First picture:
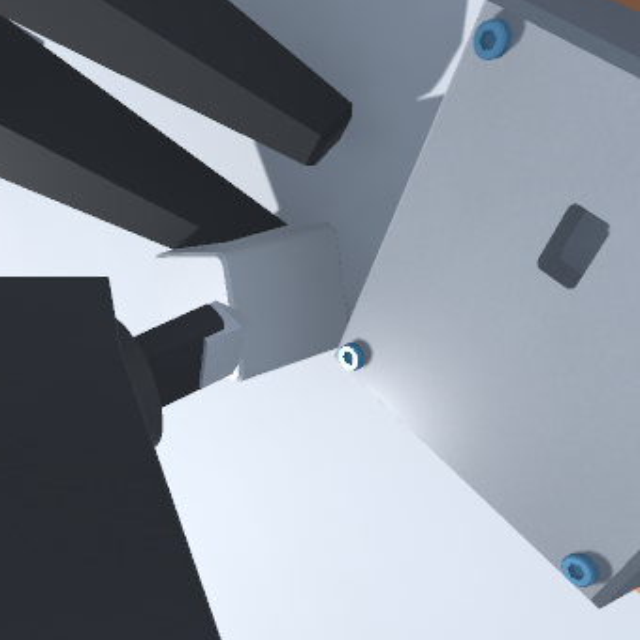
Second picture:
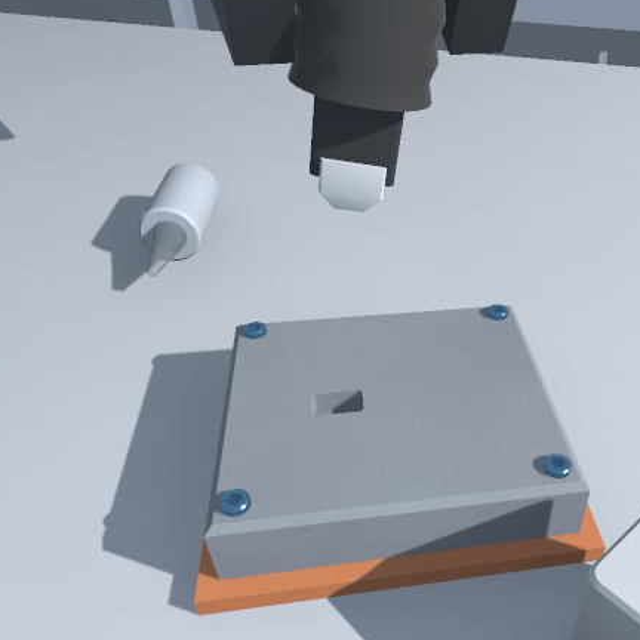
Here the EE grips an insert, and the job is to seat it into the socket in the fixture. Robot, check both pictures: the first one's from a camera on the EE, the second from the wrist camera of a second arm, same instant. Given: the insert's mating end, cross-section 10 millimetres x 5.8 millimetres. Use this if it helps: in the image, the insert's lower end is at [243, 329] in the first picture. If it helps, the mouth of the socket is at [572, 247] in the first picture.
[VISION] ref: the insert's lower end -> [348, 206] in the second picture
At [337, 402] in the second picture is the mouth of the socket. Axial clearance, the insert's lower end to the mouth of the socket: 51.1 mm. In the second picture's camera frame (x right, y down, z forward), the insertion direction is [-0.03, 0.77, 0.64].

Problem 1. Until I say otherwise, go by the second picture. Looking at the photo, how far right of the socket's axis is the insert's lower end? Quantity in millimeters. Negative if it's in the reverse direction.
6.0
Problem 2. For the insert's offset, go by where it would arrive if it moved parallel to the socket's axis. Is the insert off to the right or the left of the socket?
It's off to the right.
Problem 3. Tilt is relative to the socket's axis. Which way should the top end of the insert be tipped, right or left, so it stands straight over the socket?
It should be tipped left.
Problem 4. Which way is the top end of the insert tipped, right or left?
It's tipped right.
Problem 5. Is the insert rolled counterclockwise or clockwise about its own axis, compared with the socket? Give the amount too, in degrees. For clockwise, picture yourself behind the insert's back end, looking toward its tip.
2.3° clockwise
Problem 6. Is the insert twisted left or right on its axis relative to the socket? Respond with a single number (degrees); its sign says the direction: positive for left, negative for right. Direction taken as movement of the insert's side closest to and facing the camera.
2.3
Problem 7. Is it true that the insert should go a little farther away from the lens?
Yes
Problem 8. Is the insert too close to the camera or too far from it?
Too close
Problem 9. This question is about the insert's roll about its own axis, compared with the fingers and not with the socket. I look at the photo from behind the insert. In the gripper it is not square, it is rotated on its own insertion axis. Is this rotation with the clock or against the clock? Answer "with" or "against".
with
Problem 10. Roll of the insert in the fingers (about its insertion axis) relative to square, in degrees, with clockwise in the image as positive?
10.8°
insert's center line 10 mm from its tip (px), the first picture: [181, 358]
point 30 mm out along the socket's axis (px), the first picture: [422, 296]
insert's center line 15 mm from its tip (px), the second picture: [358, 113]
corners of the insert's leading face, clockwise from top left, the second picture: [333, 200], [364, 204], [364, 212], [332, 208]
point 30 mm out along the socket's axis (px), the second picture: [322, 288]
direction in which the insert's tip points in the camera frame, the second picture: [-0.21, 0.77, 0.61]
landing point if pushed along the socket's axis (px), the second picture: [367, 429]
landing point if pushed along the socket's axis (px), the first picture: [502, 246]
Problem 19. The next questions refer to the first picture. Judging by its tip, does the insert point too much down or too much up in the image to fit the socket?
up
